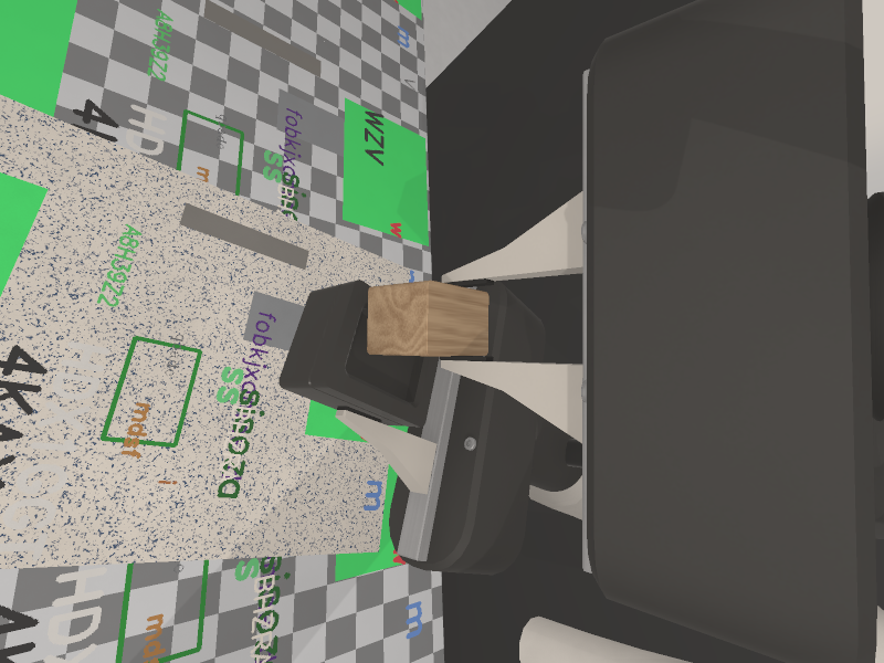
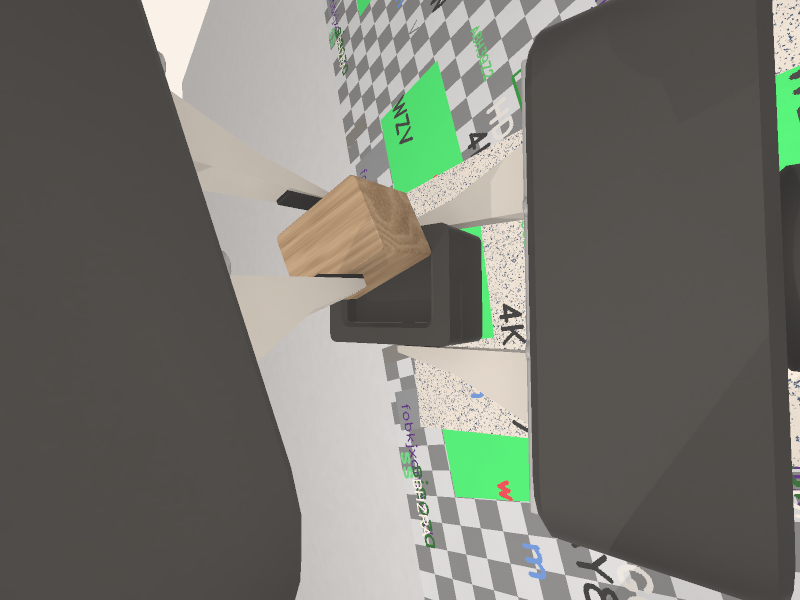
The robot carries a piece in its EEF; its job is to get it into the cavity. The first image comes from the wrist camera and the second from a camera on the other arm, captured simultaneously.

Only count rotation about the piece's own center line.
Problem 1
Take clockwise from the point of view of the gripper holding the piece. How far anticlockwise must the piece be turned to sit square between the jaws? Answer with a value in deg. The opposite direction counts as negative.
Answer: 0
